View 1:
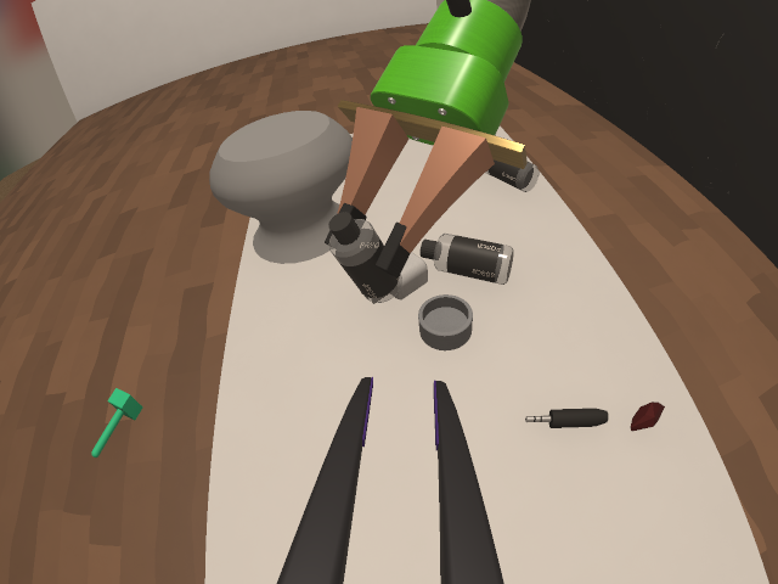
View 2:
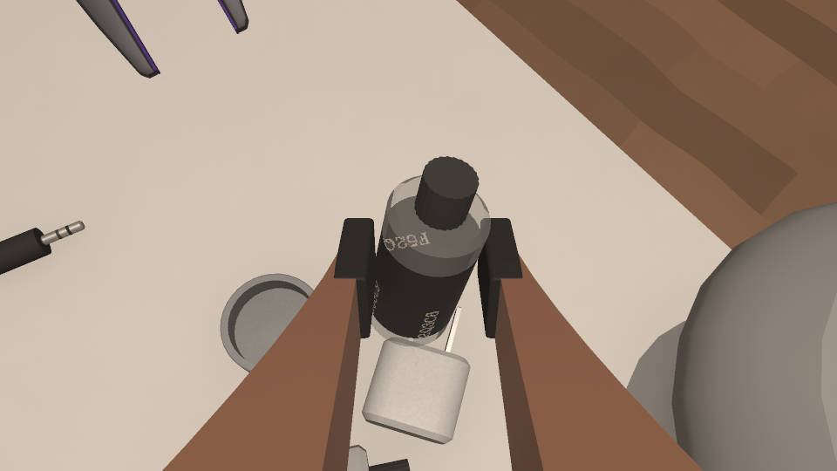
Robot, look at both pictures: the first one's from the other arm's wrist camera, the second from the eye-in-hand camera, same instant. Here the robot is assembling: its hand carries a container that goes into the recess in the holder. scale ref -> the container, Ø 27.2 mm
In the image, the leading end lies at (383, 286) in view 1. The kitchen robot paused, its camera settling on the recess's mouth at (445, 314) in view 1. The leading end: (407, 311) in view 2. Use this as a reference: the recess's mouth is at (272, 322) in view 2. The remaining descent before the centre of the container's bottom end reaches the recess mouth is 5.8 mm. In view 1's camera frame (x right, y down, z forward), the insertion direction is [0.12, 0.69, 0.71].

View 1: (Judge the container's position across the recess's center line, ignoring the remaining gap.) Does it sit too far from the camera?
Yes.
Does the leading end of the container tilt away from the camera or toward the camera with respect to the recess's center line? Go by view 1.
away
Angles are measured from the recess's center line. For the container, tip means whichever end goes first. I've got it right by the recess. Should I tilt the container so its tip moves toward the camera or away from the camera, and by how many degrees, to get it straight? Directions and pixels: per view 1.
Tip toward the camera, 9.1°
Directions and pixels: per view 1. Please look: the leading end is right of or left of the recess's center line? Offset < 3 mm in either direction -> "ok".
left
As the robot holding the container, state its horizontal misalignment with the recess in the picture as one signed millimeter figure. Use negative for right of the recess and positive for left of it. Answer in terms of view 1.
+36.8 mm
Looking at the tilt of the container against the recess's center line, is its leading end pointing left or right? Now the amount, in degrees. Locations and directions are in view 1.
right, 14.5°
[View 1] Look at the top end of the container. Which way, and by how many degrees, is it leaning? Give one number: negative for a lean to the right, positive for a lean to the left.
+14.5°
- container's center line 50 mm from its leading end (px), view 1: (350, 237)
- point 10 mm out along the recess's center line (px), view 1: (445, 303)
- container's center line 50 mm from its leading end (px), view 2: (439, 214)
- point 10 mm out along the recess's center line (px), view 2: (267, 315)
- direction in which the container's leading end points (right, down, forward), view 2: [-0.18, 0.59, 0.79]
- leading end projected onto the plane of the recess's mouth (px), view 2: (406, 315)
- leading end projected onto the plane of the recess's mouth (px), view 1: (384, 292)
